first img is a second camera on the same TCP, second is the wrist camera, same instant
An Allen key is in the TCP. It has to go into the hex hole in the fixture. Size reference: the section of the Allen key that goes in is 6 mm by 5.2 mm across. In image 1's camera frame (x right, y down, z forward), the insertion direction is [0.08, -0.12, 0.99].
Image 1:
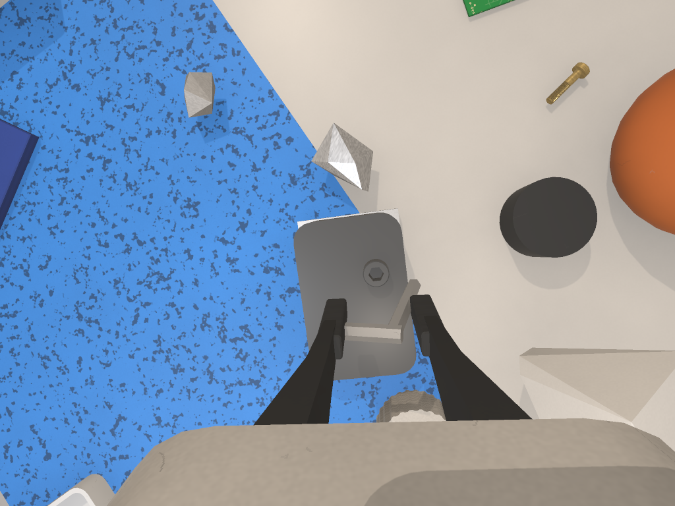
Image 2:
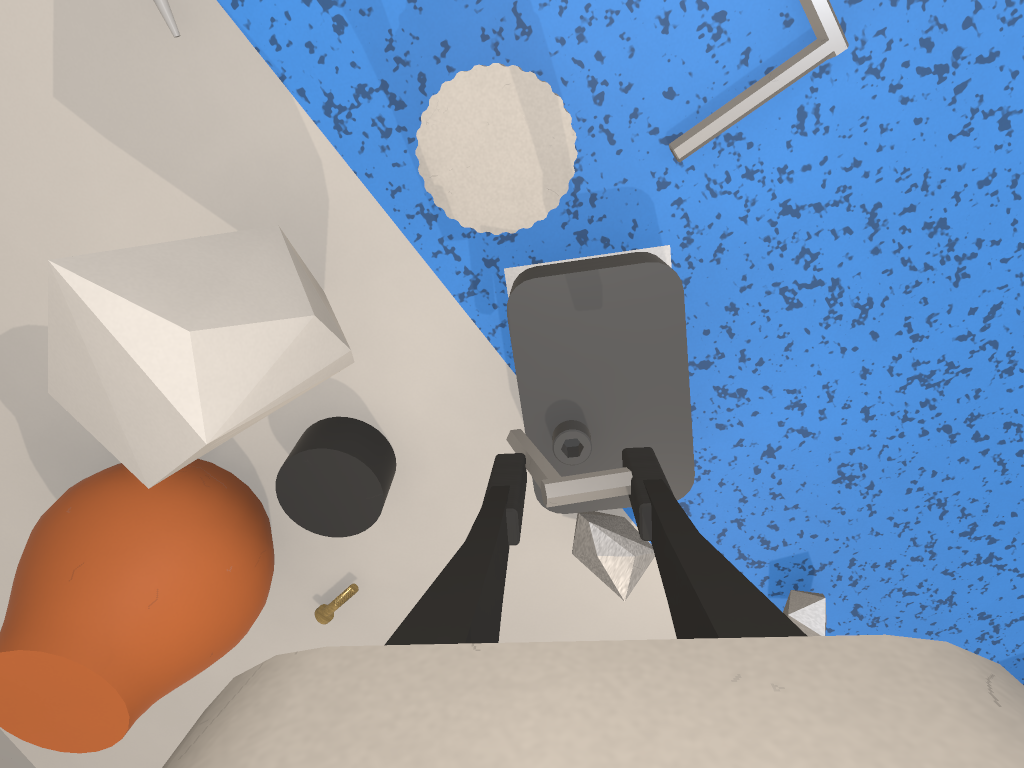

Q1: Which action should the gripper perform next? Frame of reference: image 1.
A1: Swing the Allen key's tail end 14° right and 10° up in the image, pivoting on its tip. Roll it 4° counterclockwise, as seen from its tail end. Shift the Allen key 16.4 mm left and 4.0 mm up in the image. Then slide it straight in.
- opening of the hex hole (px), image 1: (376, 274)
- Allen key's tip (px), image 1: (414, 284)
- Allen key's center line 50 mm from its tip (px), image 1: (391, 338)
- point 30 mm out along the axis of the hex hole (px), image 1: (376, 287)
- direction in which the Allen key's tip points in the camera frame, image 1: [0.32, -0.28, 0.91]
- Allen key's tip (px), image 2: (516, 437)
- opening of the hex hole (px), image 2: (572, 448)
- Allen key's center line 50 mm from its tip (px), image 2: (560, 496)
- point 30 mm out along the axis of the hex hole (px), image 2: (577, 500)
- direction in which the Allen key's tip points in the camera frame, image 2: [-0.18, -0.16, 0.97]
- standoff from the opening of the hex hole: 1.9 mm
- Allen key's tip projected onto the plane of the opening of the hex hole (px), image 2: (516, 435)
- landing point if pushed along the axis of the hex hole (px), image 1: (413, 283)
